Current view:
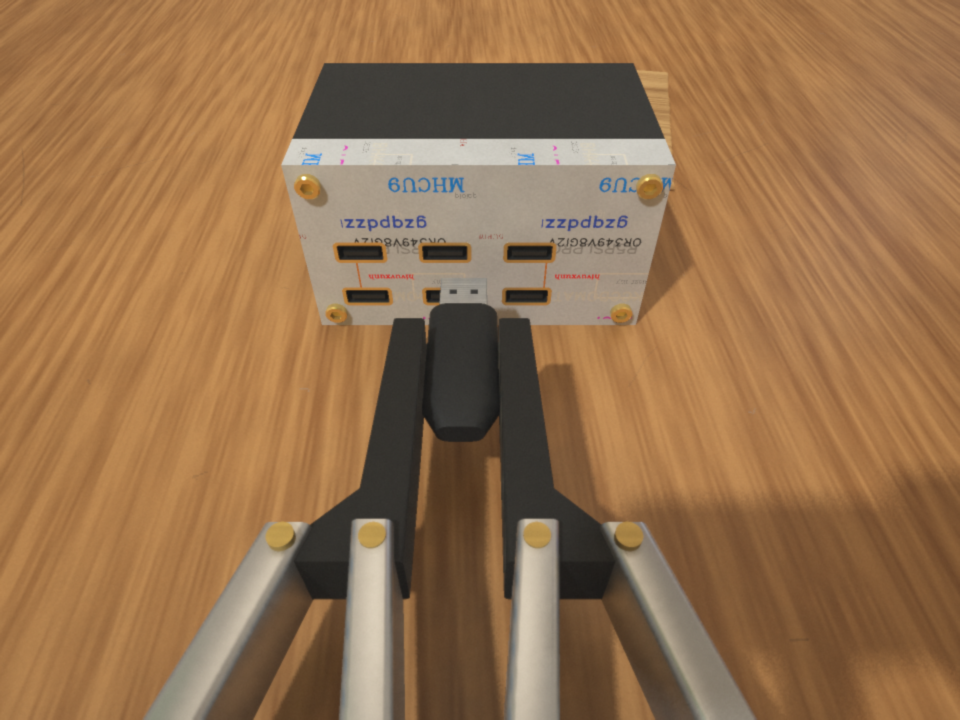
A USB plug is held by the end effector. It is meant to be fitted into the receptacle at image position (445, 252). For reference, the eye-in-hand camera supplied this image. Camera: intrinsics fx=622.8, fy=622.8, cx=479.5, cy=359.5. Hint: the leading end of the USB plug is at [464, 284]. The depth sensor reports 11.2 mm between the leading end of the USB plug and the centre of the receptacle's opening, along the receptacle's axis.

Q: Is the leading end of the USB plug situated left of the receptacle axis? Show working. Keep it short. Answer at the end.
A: Tip at [464, 284], receptacle at [445, 252]
Gap along the axis ≈ 11.2 mm
Pushed straight in, it lands at [464, 257]
Its miss has a component of 20.2 px right
Scale that way ≈ 3.63 px/mm
Offset = 20.2 / 3.63 = 5.6 mm
So: No
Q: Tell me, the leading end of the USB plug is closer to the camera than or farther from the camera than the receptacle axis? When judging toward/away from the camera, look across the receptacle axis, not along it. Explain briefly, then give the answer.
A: Tip at [464, 284], receptacle at [445, 252]
Gap along the axis ≈ 11.2 mm
Pushed straight in, it lands at [464, 257]
Its miss has a component of 3.8 px farther from the camera
Scale that way ≈ 2.92 px/mm
Offset = 3.8 / 2.92 = 1.3 mm
So: Farther
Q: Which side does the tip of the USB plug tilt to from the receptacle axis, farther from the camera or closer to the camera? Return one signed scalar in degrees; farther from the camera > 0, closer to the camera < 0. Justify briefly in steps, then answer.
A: If it were straight, the USB plug would be seen about 40° from end-on
It's seen about 40° from end-on
Its back end leans 40 - 40 = 0°
So: 0
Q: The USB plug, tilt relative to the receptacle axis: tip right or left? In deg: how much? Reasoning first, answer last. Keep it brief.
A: Tip at [464, 284]
30 mm back along its center line: [462, 367]
If it were straight, that would be at [462, 367]
The difference has a component of 0.0 px right
At about 4.32 px/mm, that's 0.0 / 4.32 = 0.0 mm
Its back end leans asin(0.0 / 30) = 0° that way
So: 0°
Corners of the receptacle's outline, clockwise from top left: [421, 245], [467, 245], [467, 260], [423, 260]
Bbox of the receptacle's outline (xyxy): [421, 245, 467, 260]
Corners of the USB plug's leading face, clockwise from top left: [441, 277], [487, 277], [486, 290], [441, 290]
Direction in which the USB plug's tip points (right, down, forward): [0.00, -0.73, 0.68]
